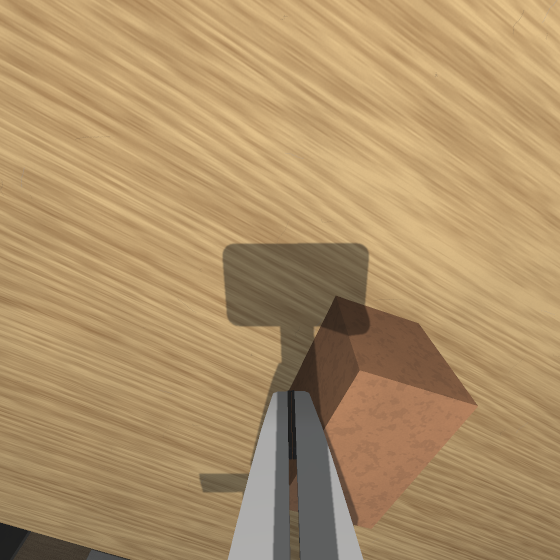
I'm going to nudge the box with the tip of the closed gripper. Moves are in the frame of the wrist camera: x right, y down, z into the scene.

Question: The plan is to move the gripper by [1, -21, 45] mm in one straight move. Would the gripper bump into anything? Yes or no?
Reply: Yes

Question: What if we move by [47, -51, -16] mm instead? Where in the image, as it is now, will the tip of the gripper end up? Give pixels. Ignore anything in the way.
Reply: [418, 273]

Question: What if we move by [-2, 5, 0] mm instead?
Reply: [285, 406]

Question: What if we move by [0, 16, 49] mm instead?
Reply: [288, 391]

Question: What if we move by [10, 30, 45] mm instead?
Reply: [306, 419]
